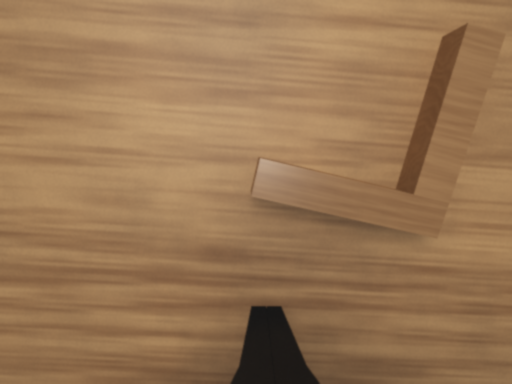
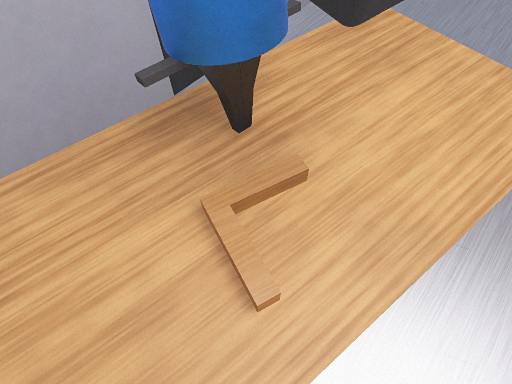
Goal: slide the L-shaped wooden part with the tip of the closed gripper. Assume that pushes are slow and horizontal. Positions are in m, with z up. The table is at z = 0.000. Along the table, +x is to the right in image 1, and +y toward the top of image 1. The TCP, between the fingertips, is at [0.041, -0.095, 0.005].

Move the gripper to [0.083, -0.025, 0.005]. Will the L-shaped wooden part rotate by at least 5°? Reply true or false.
true

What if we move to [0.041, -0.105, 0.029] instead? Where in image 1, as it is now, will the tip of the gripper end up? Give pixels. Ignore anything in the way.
[269, 373]

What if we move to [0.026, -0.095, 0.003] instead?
[231, 312]
